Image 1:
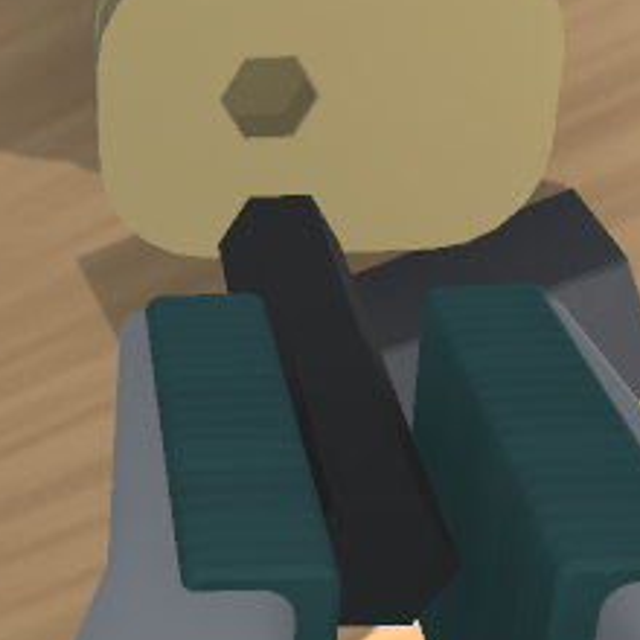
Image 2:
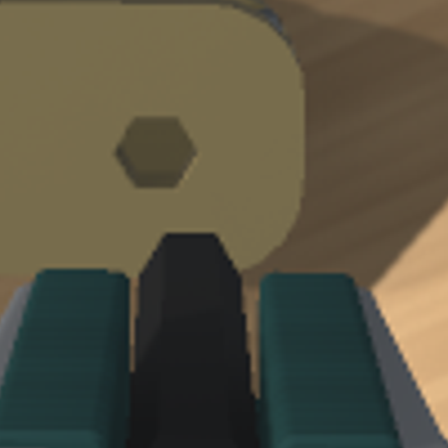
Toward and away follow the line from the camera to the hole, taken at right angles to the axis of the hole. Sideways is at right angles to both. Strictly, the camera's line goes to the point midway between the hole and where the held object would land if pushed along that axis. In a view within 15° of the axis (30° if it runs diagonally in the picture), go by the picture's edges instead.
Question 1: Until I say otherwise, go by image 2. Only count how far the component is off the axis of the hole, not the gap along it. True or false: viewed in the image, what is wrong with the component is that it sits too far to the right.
True
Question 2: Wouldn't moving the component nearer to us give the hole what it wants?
Yes
